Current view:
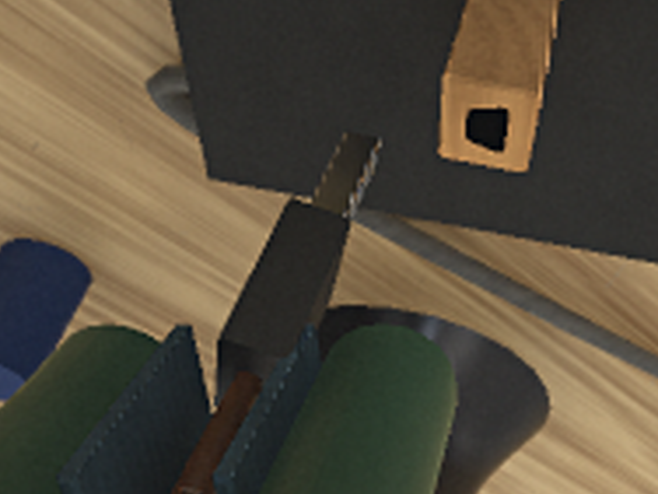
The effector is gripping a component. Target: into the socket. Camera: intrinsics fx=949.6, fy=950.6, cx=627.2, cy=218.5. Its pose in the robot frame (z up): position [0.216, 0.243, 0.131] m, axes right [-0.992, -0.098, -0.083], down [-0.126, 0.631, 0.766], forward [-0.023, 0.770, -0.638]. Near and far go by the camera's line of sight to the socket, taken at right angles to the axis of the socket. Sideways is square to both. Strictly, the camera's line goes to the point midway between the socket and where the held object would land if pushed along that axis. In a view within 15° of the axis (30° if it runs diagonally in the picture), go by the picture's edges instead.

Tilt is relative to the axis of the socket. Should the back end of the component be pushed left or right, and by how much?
Right, 5°
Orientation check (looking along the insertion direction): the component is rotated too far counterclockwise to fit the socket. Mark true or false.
False
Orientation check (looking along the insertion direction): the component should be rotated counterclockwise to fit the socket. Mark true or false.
True
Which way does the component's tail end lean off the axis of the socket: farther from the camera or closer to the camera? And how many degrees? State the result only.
farther, 5 deg
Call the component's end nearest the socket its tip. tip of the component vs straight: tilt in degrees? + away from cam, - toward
-5°
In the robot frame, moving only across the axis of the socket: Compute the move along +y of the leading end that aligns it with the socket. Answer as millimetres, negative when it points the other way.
1
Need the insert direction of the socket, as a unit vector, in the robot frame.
[0.00, 0.00, -1.00]
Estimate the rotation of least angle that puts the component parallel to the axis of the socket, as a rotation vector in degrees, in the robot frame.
[3, -6, 0]
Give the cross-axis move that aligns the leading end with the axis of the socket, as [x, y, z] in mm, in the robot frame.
[-11.4, 0.8, 0.0]
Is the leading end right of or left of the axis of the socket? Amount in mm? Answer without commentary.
left, 11 mm
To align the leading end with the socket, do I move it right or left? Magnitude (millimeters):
right, 11 mm
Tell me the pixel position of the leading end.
[360, 149]
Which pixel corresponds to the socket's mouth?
[486, 128]
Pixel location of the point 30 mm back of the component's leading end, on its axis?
[227, 428]
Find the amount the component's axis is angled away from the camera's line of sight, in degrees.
55 deg
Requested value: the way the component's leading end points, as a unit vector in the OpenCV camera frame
[0.18, -0.78, 0.59]
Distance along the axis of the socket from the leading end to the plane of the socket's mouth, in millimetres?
6 mm
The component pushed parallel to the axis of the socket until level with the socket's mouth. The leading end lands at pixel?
[375, 108]
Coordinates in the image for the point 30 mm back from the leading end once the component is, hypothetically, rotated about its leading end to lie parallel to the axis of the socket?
[259, 425]
